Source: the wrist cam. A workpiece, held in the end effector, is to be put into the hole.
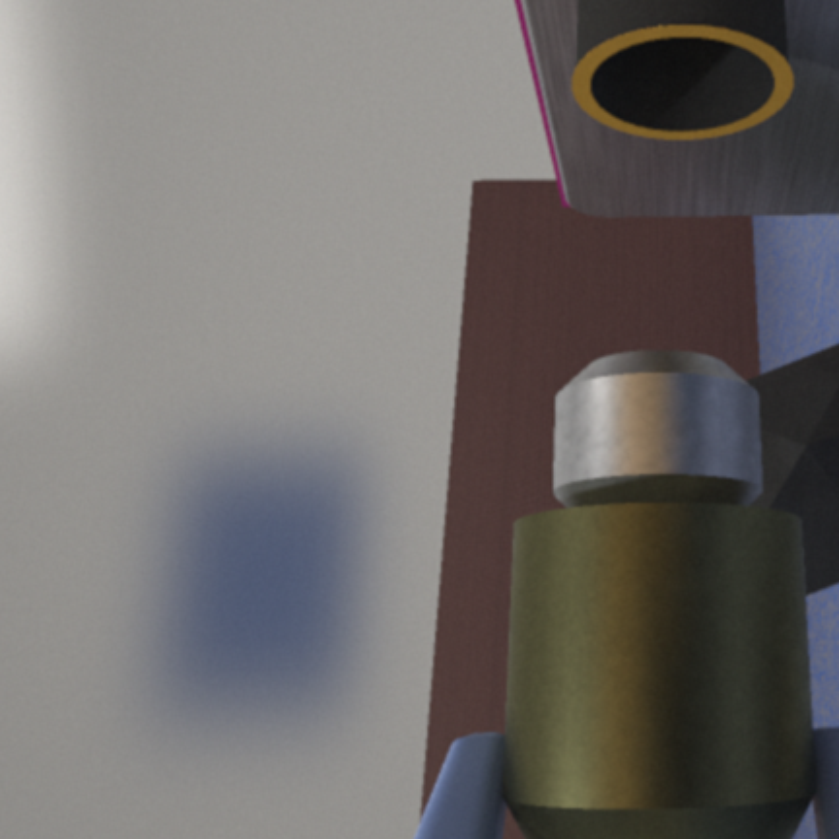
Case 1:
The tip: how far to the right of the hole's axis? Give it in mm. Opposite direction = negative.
-2.8
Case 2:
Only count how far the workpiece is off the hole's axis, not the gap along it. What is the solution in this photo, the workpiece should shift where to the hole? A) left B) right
B
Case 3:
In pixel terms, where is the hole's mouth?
[682, 87]
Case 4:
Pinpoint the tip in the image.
[657, 370]
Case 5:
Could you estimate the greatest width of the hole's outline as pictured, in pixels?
185 px
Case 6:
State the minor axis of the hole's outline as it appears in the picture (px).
95 px
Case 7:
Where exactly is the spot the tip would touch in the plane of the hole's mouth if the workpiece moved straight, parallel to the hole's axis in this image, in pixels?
[655, 88]
